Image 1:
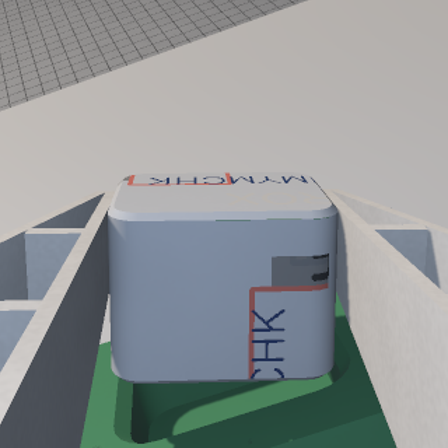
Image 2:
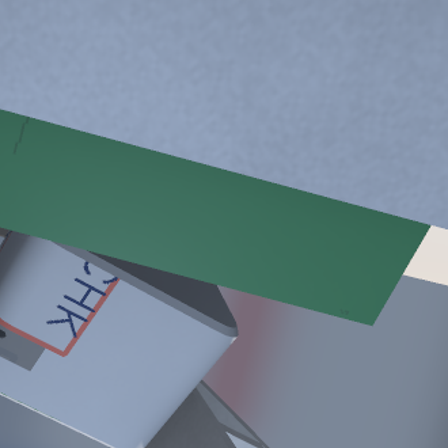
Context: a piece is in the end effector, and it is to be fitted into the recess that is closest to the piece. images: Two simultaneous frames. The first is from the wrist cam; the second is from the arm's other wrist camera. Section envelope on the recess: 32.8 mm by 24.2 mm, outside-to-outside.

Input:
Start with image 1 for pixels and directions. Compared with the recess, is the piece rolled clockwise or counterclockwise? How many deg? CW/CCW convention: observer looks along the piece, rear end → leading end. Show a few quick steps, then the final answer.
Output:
Across its leading end, its midline runs from (122, 345) to (316, 341)
Matched to the recess, that would run from (122, 347) to (315, 338)
So it's rolled about 3° clockwise
=> 3° clockwise

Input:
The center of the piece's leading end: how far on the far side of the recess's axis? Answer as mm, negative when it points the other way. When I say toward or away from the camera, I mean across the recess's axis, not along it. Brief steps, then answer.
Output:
Image 1: leading end at (220, 343), recess at (226, 364)
Image 2: leading end at (135, 249), recess at (147, 204)
Let g be the gap along the axis, d the offset away from image 1's camera, and s the offset to the right in image 1
s ≈ 0.0 mm
In image 1 it looks 3.2 mm out along the axis: 0.88 g + 0.48 d = 3.2
In image 2 it looks 6.4 mm out along the axis: 0.96 g - 0.27 d + 0.04 s = 6.4
Solving: g = 5.6 mm, d = -3.7 mm
=> -3.7

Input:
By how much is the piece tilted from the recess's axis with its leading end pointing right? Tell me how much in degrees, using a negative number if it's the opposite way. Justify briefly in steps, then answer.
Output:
Leading end at (220, 343)
20 mm back along its center line: (220, 218)
If it were straight, that would be at (185, 222)
The difference has a component of 34.9 px right
At about 6.66 px/mm, that's 34.9 / 6.66 = 5.2 mm
Its rear end leans asin(5.2 / 20) = 15° that way, so its leading end points left
=> -15

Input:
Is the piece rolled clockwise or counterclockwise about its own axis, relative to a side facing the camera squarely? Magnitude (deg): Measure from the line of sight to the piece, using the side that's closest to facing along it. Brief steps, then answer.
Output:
Across its leading end, its midline runs from (122, 345) to (316, 341)
Square to the camera, that would run from (123, 342) to (317, 343)
So it's rolled about 3° counterclockwise
=> 3° counterclockwise

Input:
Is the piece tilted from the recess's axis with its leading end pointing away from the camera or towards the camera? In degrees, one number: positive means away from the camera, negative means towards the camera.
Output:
2

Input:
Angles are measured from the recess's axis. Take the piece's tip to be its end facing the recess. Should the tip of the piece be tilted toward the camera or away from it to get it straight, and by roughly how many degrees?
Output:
Toward the camera, 2°
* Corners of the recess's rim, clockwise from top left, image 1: (130, 357), (305, 304), (345, 373), (125, 441)
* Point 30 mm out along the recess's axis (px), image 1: (175, 190)
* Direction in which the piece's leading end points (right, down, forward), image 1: [0.00, 0.99, 0.15]
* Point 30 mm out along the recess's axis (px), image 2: (87, 374)
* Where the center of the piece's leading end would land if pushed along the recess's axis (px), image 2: (148, 212)
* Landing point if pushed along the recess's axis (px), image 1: (229, 375)
